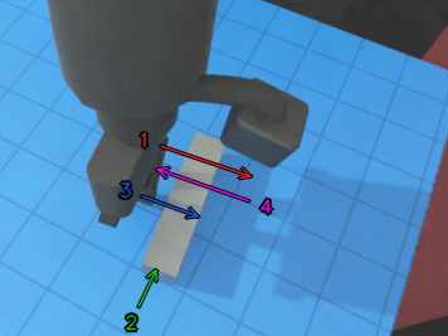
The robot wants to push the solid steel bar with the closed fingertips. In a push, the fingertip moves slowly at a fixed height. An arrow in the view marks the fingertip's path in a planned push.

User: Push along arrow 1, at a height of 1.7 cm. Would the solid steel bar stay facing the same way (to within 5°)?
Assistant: No
